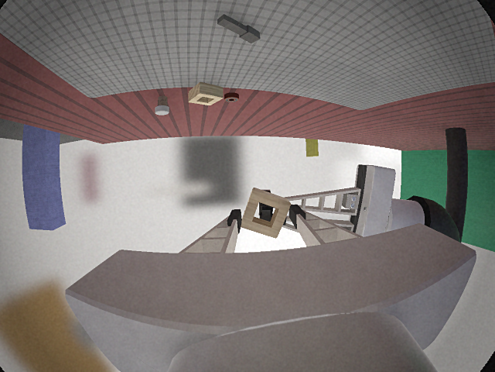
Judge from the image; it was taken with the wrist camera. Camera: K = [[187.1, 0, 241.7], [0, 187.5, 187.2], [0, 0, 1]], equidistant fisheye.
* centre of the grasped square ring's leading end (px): [264, 210]
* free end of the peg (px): [266, 213]
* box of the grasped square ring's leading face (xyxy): [240, 186, 288, 232]
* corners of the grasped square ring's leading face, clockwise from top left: [253, 186], [288, 199], [275, 232], [240, 221]
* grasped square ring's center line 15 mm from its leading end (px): [265, 214]
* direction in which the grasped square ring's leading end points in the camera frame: [0.07, -0.15, 0.99]
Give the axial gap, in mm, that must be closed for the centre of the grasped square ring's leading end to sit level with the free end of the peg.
Hard to tell at this size: probably 0 to 16 mm. A closer look would help.
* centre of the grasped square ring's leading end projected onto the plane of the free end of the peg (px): [264, 209]
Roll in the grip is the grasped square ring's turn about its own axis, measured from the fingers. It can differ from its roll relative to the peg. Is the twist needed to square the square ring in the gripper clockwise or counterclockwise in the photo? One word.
counterclockwise
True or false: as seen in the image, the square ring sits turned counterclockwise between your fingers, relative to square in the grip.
False
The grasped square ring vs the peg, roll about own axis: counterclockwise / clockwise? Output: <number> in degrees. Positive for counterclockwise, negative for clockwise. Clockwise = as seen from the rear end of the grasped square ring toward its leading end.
-19
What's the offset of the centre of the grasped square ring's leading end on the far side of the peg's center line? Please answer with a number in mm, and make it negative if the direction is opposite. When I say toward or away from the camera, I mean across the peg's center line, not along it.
-5.6
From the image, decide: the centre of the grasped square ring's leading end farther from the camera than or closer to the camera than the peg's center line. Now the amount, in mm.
closer, 5.6 mm
